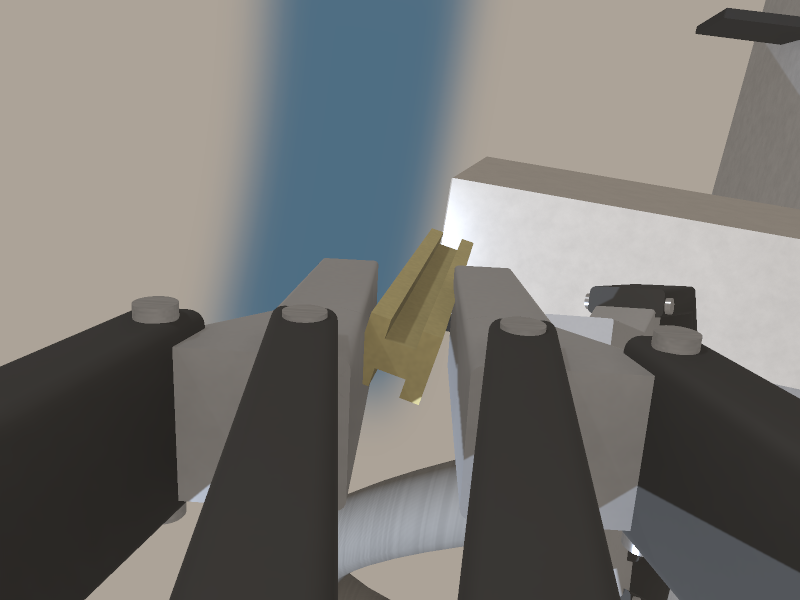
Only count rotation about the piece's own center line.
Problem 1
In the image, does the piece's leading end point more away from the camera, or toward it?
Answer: away

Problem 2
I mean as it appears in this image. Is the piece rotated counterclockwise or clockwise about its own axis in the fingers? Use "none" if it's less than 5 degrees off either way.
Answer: clockwise

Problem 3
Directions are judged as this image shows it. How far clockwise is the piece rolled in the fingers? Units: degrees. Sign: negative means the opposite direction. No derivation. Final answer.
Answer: 15

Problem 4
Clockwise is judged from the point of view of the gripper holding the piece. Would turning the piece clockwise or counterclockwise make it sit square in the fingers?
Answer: counterclockwise
